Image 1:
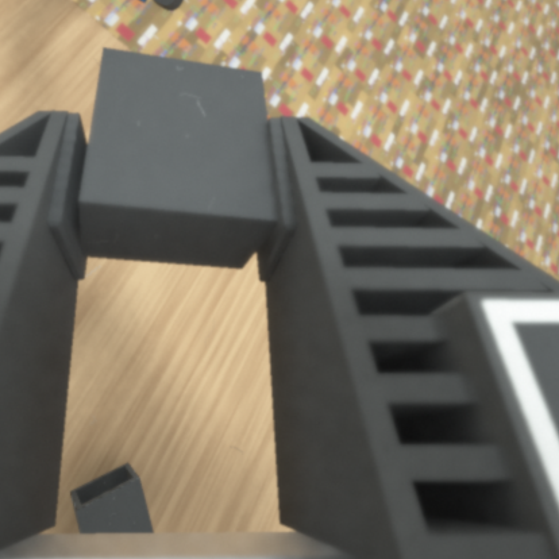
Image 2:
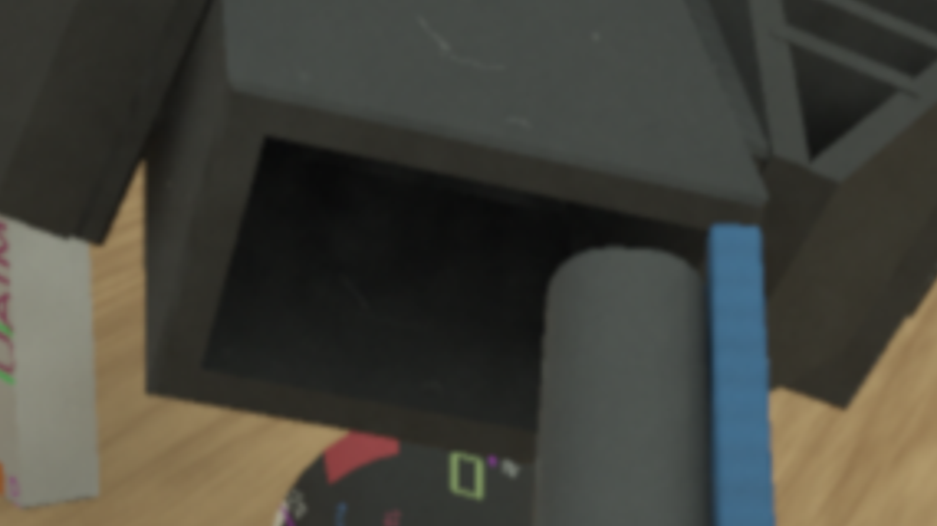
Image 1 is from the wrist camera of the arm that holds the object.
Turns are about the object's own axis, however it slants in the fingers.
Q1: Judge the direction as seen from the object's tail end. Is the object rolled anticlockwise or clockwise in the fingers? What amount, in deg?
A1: 8.8 degrees clockwise
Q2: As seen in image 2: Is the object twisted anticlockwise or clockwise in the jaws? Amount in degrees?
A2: 8.8 degrees anticlockwise
